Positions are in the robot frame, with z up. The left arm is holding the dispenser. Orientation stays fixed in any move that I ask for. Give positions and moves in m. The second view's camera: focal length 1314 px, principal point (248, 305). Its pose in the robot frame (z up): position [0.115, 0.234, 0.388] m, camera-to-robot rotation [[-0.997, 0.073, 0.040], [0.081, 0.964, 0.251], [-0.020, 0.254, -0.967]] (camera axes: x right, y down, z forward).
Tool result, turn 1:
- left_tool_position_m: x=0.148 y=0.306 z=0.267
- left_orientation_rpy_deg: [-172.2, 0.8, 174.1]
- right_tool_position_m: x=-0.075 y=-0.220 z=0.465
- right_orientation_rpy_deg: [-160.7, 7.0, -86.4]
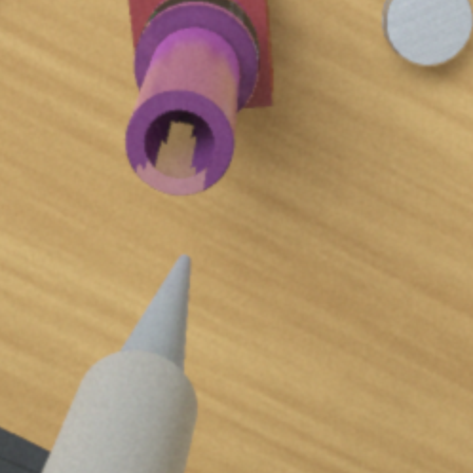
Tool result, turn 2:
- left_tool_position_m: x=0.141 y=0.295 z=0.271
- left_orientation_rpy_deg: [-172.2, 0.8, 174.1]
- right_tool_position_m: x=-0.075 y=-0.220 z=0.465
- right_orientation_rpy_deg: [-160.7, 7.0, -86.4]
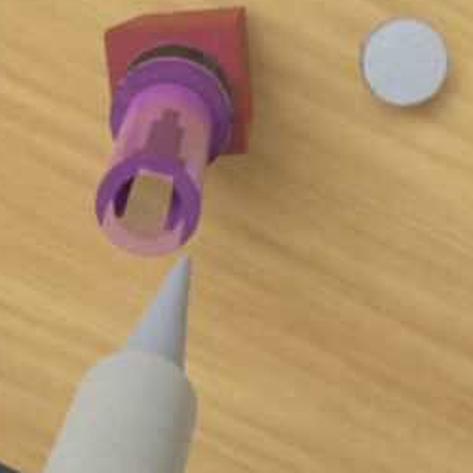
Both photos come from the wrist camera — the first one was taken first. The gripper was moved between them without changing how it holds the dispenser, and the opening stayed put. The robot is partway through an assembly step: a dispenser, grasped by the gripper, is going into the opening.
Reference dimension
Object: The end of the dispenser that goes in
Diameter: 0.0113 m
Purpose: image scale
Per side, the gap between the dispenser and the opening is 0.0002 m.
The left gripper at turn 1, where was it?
x=0.148 y=0.306 z=0.267
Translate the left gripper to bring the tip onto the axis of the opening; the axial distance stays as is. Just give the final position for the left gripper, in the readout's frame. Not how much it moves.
x=0.147 y=0.287 z=0.272
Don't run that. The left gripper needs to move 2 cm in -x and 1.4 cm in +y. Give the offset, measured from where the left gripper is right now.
x=-0.020 y=0.014 z=0.000
